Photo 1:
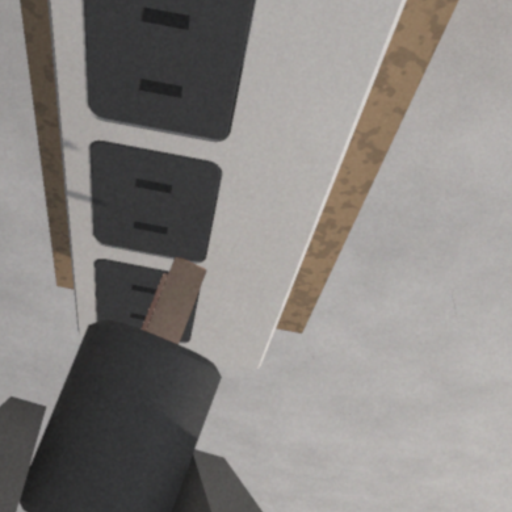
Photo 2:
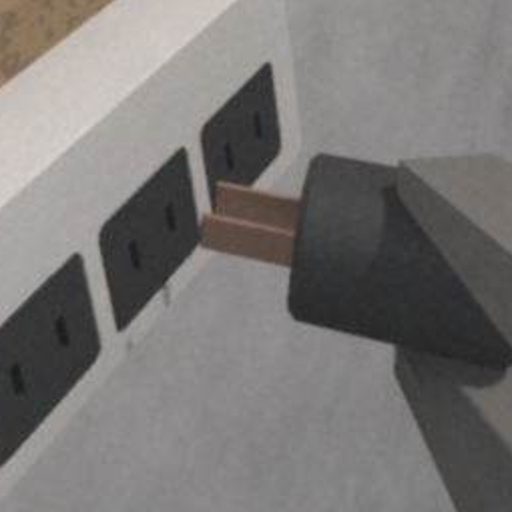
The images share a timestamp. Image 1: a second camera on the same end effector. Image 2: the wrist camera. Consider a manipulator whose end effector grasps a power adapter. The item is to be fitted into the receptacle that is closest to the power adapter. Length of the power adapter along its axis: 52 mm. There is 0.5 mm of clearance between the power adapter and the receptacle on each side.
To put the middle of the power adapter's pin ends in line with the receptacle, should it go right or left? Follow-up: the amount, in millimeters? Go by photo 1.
Left, 9 mm

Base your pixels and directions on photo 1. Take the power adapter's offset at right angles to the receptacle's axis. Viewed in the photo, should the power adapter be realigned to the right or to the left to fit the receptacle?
Left

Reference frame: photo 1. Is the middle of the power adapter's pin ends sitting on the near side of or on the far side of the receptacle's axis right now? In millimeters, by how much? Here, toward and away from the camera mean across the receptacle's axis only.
Far side, 1 mm

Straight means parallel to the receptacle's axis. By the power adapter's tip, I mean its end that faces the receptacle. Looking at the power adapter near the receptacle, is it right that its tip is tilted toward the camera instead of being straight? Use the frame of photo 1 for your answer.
Yes

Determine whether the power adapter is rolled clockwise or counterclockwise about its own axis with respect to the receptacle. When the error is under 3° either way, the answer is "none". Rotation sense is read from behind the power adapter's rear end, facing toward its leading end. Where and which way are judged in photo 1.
Clockwise

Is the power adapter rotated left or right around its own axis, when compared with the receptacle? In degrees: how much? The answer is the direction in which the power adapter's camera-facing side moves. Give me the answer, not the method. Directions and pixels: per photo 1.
Right, 12°

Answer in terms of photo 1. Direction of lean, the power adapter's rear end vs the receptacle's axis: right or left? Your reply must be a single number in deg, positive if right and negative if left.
-8

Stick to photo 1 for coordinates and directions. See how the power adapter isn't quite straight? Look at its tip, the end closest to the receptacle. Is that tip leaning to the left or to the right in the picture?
Right

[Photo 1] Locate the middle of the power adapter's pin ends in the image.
(184, 271)

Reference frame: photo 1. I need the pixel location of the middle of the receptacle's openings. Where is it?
(151, 207)

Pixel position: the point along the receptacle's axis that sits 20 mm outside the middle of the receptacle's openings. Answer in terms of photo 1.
(131, 289)

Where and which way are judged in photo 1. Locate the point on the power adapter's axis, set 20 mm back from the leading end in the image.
(146, 366)

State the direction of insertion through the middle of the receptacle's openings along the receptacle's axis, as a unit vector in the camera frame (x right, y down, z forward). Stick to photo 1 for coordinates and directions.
[0.18, -0.86, 0.47]

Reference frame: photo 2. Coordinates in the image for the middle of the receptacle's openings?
(153, 238)

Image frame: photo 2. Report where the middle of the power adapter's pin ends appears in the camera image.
(208, 213)

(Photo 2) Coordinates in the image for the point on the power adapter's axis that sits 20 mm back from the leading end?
(321, 237)

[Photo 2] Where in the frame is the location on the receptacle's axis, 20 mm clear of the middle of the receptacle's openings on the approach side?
(246, 268)

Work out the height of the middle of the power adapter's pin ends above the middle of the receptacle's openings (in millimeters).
13 mm

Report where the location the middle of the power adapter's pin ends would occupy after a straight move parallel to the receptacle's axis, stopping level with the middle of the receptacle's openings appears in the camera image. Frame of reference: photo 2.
(149, 195)

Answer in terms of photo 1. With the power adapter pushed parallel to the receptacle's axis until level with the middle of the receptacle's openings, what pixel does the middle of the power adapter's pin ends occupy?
(195, 220)

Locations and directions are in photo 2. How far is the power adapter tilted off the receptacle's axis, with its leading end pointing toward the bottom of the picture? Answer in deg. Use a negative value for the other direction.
5

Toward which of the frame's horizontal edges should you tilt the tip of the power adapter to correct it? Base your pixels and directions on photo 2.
Toward the top edge
